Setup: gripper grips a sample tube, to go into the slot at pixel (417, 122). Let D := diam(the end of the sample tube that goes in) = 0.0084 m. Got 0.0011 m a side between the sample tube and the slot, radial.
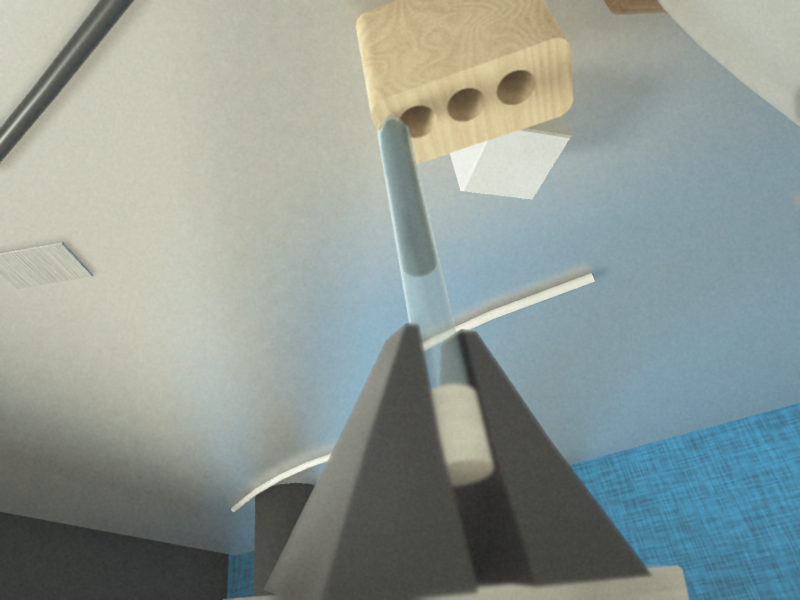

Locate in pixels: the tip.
[390, 117]
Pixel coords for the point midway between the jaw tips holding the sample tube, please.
[430, 332]
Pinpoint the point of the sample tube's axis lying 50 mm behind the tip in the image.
[415, 244]
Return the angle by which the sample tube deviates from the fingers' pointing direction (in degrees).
17 degrees
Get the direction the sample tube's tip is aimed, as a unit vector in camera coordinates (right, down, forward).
[-0.12, -0.76, 0.63]
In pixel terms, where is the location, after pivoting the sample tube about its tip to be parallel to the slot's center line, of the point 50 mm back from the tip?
[418, 255]
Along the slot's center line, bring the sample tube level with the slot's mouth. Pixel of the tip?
[390, 117]
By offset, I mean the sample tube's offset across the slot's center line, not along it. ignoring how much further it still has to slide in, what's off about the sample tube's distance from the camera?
it's too close
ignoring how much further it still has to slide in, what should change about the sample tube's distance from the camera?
make it farther
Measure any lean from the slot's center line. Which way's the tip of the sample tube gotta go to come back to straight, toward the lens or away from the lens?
Toward
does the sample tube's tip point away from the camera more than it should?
yes
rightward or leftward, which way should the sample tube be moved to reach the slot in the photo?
rightward
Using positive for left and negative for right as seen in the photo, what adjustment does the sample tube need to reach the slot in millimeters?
-7.1 mm
